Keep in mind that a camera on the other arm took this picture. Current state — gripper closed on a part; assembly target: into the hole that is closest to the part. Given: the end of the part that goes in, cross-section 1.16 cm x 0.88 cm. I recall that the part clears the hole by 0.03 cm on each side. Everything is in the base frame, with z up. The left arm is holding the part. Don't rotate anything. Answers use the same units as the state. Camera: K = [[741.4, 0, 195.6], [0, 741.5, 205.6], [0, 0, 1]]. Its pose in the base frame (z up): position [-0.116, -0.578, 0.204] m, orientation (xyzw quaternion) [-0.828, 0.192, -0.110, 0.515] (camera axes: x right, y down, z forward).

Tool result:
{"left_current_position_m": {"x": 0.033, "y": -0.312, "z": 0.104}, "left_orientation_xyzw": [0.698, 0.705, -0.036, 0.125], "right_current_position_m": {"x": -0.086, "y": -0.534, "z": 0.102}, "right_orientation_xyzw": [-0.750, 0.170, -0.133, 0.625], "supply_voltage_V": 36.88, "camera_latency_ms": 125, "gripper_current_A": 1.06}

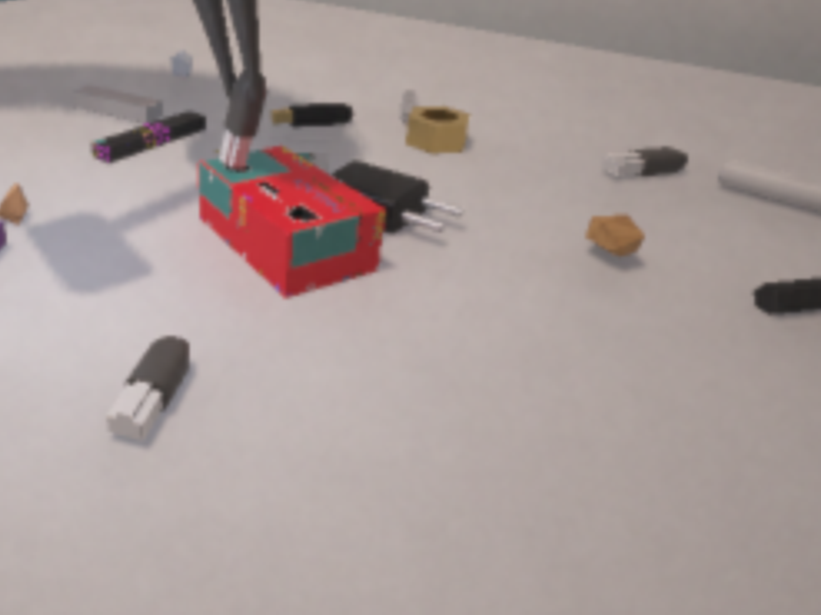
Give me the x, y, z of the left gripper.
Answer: {"x": 0.033, "y": -0.312, "z": 0.104}
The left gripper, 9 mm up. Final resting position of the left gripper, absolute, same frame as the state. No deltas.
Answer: {"x": 0.033, "y": -0.312, "z": 0.113}
